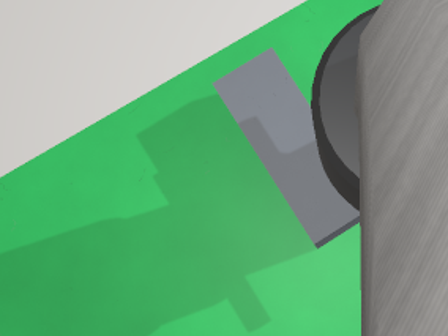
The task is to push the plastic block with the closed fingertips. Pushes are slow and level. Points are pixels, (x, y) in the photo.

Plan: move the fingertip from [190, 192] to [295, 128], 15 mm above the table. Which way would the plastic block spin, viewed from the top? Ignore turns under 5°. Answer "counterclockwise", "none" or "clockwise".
clockwise
